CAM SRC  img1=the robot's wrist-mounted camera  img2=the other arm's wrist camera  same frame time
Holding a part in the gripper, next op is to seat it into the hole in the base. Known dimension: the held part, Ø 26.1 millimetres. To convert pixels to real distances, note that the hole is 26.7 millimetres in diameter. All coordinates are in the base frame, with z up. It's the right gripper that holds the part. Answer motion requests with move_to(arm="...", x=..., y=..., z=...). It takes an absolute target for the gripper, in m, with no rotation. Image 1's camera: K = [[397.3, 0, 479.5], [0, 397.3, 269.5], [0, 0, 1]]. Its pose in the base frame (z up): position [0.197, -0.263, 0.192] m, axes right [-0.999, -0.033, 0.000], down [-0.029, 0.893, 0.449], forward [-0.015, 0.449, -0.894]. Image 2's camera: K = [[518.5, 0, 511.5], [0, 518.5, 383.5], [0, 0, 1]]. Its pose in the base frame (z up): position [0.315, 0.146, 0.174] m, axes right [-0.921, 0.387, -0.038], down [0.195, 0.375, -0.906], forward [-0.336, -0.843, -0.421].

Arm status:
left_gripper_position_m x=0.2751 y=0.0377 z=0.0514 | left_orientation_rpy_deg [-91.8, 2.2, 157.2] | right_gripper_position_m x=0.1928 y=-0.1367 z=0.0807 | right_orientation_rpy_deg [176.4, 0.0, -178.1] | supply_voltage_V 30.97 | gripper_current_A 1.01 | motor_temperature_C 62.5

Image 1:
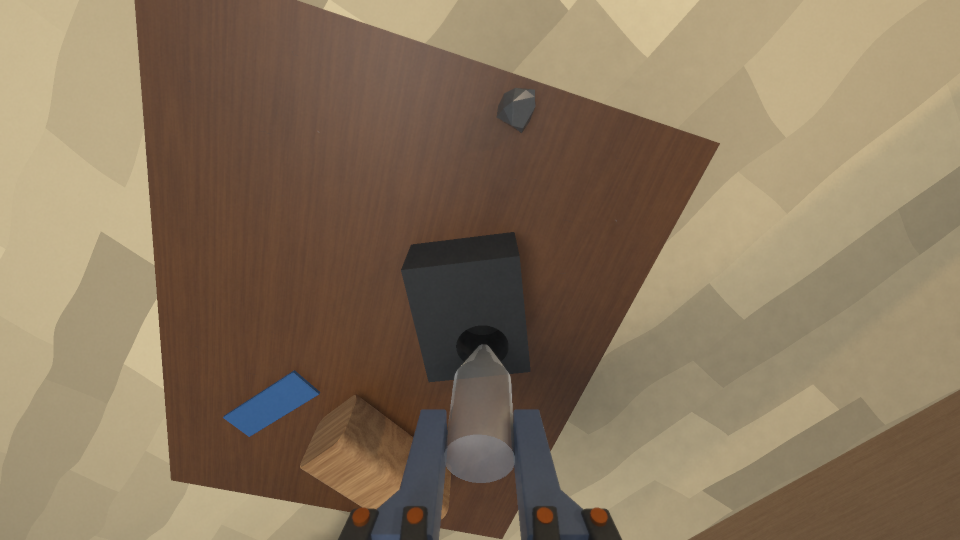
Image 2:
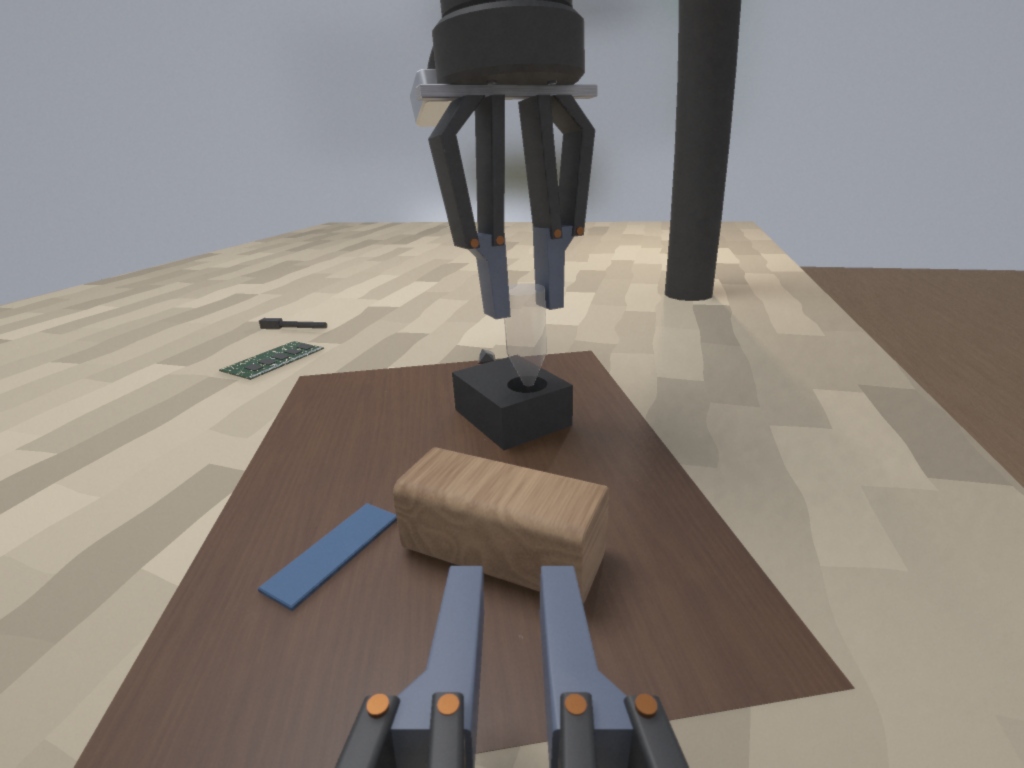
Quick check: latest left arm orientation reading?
[-91.8, 2.2, 157.2]
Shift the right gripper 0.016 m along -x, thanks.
move_to(arm="right", x=0.1768, y=-0.1367, z=0.0807)
